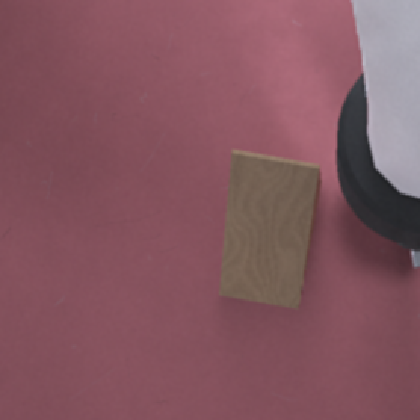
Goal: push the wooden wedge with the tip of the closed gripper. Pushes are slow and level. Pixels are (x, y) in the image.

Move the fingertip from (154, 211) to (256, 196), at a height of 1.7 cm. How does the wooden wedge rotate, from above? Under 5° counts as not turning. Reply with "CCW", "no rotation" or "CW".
CW

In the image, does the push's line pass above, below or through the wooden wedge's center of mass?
Above it

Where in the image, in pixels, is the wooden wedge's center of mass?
(272, 215)

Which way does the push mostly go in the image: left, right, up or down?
right
